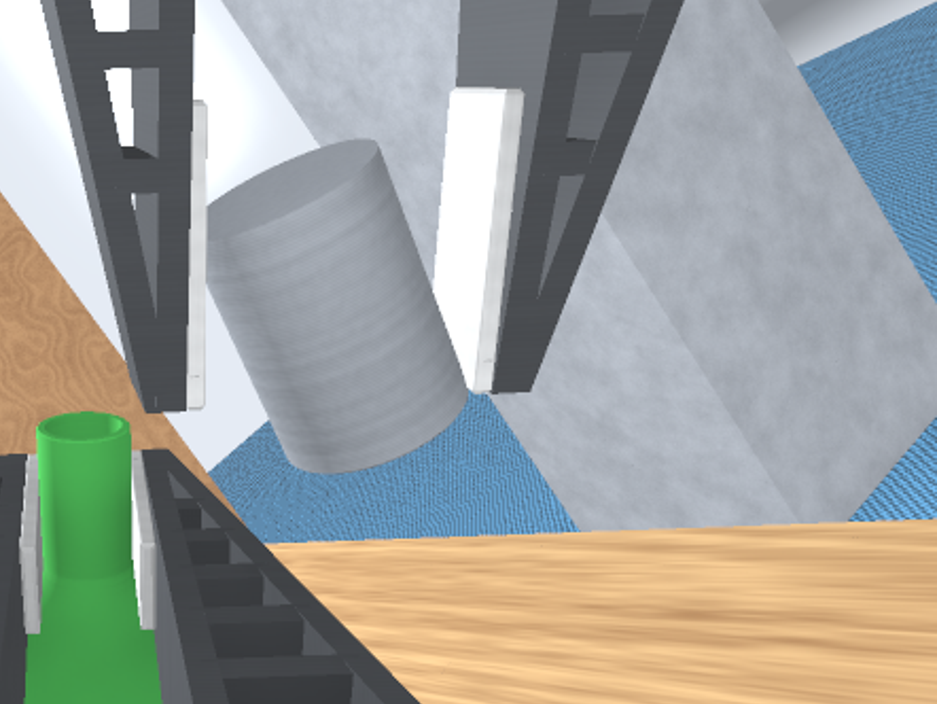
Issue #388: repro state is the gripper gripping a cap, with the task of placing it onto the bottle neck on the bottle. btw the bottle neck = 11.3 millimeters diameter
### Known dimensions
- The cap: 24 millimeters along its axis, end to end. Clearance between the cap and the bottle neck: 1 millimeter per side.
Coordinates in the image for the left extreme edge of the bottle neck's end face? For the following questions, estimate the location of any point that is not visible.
x=36, y=425

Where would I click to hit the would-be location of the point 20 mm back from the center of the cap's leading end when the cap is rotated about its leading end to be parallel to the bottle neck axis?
x=390, y=203

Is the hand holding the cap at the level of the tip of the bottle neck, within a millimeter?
No

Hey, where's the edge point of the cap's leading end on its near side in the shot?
x=392, y=462

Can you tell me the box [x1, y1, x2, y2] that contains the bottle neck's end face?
[36, 411, 130, 441]

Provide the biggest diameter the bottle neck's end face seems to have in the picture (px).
94 px

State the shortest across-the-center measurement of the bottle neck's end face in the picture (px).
30 px

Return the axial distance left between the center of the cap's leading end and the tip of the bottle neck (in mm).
8.0 mm

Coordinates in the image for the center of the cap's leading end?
x=374, y=421

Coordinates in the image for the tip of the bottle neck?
x=83, y=425

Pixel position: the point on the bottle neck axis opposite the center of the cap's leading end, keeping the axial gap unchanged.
x=81, y=360

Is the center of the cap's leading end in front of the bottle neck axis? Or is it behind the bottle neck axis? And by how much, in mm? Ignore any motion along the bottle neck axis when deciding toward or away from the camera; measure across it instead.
In front, 21.9 mm

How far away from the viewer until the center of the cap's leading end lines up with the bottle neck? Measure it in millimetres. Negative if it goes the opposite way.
+21.9

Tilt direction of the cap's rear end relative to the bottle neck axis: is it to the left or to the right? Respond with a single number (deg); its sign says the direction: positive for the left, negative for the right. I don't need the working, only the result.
+25

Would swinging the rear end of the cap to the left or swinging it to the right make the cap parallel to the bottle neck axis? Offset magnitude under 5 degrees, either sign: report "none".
Right

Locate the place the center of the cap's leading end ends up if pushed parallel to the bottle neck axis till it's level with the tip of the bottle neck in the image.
x=369, y=499

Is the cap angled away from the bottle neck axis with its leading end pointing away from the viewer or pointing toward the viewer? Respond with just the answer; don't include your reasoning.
Away

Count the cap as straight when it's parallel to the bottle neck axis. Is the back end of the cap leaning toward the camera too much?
Yes
